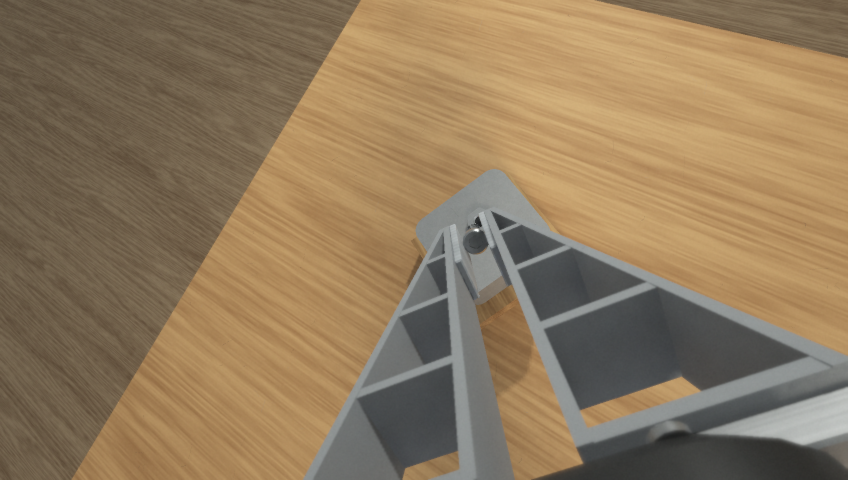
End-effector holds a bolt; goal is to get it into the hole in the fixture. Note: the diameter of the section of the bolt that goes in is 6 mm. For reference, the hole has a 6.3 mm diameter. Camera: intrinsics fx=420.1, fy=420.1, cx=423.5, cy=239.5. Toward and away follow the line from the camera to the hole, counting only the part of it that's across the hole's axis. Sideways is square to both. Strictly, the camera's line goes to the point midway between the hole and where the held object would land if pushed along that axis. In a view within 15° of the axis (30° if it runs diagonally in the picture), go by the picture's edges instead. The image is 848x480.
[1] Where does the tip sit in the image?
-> (473, 230)
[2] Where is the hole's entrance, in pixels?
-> (480, 220)
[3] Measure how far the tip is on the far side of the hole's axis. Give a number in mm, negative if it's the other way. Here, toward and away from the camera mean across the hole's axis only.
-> -17.0
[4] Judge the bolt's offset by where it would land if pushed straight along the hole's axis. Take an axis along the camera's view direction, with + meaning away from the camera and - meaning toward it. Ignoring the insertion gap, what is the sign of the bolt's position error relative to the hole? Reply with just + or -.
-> -
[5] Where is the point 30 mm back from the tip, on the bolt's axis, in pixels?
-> (475, 241)
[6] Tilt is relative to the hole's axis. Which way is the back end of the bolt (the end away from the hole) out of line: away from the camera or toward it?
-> Toward it
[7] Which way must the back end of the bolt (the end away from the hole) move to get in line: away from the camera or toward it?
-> Away from the camera
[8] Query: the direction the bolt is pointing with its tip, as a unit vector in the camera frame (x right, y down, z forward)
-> [0.10, -0.16, 0.98]
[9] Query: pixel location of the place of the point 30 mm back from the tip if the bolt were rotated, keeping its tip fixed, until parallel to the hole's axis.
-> (460, 208)
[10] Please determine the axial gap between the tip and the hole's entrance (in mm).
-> 43.5 mm
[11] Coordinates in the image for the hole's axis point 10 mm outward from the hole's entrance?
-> (477, 215)
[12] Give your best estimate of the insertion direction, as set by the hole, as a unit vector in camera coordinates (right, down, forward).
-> [0.27, 0.24, 0.93]
